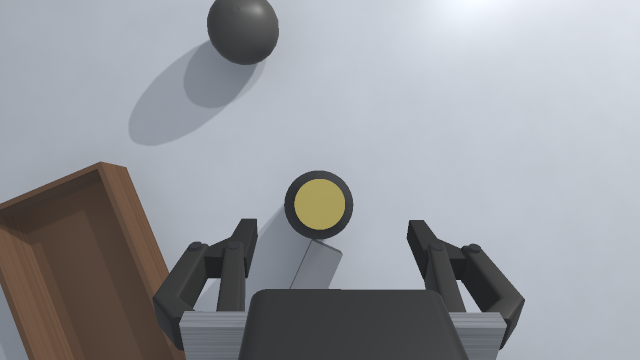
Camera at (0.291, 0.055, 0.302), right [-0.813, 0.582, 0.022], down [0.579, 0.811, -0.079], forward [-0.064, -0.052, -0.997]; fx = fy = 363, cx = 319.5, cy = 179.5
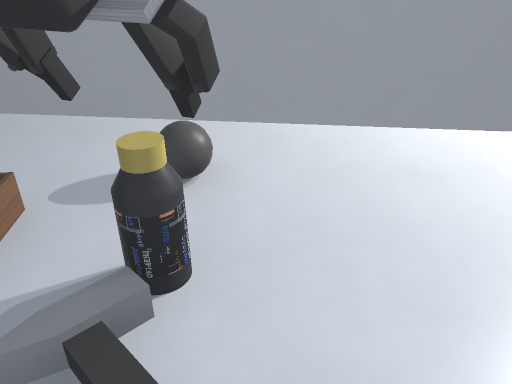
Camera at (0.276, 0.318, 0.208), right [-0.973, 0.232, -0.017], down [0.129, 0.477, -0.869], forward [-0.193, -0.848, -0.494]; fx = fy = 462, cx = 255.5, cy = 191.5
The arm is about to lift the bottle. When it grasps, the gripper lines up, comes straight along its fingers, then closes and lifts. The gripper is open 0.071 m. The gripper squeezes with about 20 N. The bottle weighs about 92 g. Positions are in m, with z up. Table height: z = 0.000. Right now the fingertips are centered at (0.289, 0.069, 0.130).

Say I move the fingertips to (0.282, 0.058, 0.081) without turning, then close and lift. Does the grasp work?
Yes.

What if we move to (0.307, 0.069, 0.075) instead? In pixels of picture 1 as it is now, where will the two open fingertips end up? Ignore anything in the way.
(246, 240) and (361, 241)

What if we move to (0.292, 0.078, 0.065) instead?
(276, 237) and (386, 238)

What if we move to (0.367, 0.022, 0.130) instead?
(60, 245) and (215, 246)

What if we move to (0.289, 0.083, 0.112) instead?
(279, 249) and (415, 251)

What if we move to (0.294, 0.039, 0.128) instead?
(213, 184) and (361, 186)

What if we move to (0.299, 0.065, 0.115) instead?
(240, 232) and (379, 233)

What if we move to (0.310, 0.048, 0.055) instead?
(230, 216) and (335, 217)

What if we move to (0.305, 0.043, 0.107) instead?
(210, 204) and (343, 205)
